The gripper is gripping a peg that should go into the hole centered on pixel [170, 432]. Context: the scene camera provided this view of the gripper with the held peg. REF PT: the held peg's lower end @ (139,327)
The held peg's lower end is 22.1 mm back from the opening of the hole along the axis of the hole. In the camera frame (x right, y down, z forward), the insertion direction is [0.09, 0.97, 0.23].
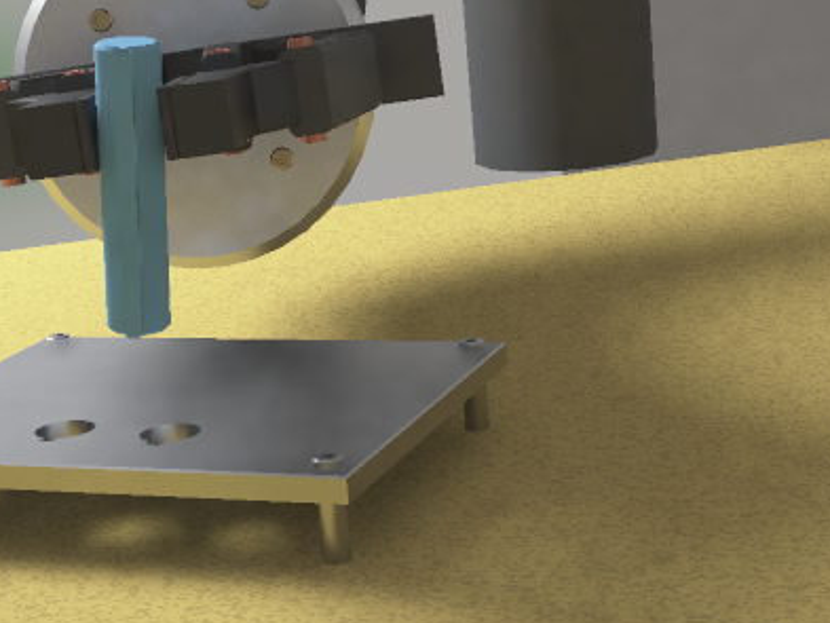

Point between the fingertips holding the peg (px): (126,130)
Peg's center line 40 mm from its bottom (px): (129,99)
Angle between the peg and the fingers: 97°
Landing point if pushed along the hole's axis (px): (152,449)

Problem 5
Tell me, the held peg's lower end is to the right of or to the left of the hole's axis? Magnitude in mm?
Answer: Left, 3.4 mm

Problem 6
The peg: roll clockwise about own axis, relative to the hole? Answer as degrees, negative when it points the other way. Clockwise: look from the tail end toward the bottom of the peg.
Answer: -20

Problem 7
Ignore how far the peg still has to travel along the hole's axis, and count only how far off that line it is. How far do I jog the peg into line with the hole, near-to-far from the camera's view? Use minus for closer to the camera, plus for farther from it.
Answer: +9.3 mm

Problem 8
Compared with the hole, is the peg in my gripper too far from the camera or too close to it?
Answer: It's too close to the camera.

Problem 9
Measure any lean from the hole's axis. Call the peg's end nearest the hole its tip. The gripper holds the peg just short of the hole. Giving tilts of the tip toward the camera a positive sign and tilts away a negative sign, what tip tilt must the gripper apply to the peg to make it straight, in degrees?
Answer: +5°

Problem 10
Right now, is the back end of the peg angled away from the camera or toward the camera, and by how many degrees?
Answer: Toward the camera, 5 degrees

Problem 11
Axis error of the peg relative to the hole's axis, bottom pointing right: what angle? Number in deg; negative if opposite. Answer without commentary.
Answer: -4

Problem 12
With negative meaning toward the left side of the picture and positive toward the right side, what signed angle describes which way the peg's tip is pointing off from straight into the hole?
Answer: -4°
